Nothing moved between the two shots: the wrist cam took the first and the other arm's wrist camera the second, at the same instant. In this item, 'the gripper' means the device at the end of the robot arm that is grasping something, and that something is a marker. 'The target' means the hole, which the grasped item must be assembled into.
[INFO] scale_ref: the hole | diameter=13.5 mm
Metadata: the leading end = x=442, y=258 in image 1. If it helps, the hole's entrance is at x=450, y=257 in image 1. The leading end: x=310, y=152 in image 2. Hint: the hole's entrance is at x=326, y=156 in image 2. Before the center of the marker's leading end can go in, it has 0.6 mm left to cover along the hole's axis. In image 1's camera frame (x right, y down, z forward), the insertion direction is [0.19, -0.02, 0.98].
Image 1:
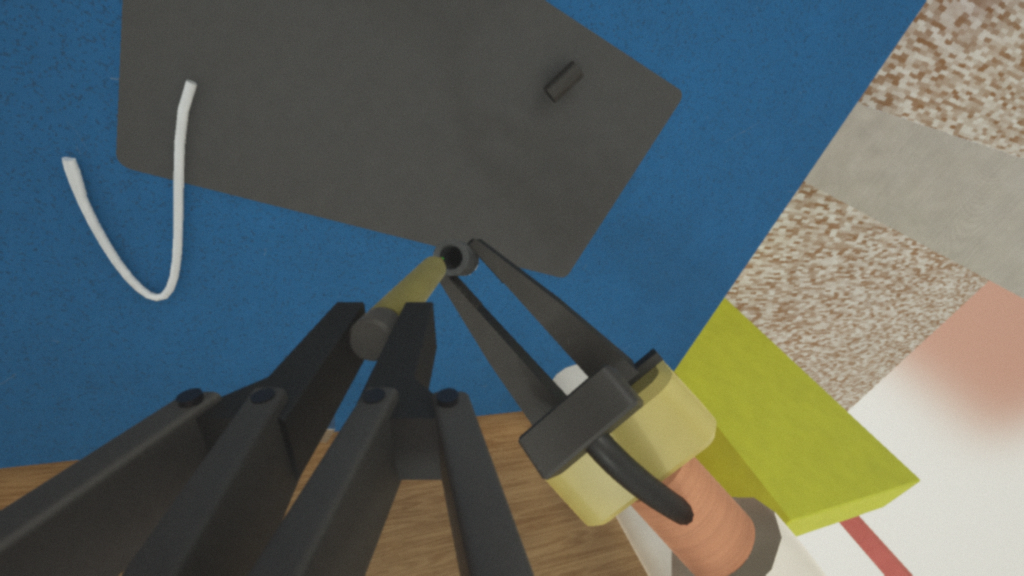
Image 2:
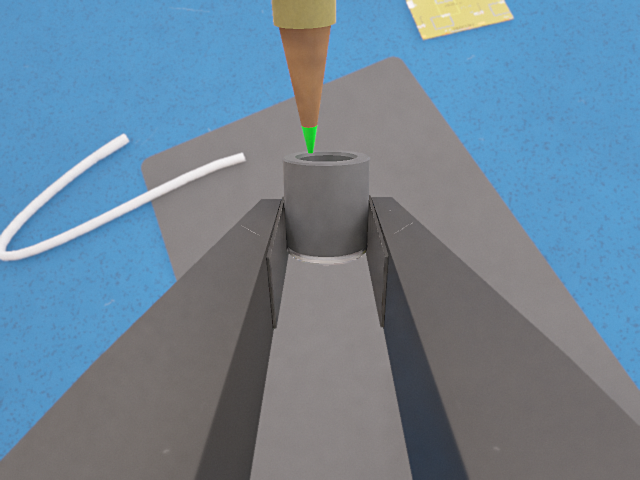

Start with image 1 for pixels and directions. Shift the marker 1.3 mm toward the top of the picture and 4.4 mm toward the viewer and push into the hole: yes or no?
No. Tilt the marker's rear end 11° toward the top of the picture and 12° away from the viewer, pivoting on its leading end. Then make that move, and guide it straight in.
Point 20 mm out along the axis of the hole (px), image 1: x=437, y=255
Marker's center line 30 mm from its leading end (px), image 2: x=304, y=14
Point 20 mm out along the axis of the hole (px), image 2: x=325, y=65
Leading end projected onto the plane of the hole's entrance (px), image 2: x=310, y=154
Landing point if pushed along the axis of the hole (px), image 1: x=442, y=258
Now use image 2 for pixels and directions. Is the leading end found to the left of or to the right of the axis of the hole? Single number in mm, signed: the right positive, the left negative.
-3.8
